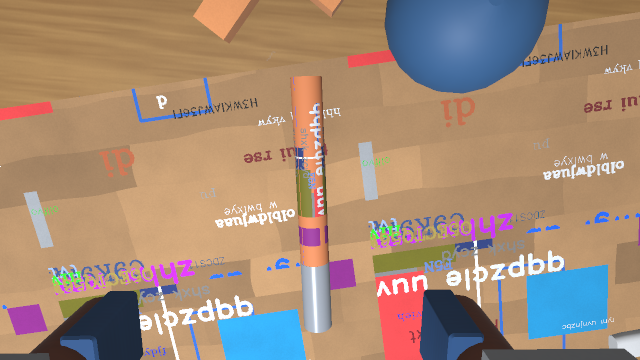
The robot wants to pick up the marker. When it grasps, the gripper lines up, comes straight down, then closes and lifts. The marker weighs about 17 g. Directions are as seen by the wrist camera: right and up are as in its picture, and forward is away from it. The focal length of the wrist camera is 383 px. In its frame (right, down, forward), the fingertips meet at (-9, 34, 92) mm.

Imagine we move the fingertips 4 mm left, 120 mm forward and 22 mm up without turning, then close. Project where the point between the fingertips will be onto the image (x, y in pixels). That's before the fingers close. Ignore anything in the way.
(296, 201)

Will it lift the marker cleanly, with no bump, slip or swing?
Yes.

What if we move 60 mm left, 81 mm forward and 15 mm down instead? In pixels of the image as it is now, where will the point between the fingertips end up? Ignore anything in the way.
(166, 289)

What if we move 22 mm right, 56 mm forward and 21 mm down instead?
(354, 322)

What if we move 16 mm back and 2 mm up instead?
(273, 343)

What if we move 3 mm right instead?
(293, 322)

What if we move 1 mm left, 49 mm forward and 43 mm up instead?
(292, 155)

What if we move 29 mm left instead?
(162, 322)

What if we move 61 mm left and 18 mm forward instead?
(74, 299)
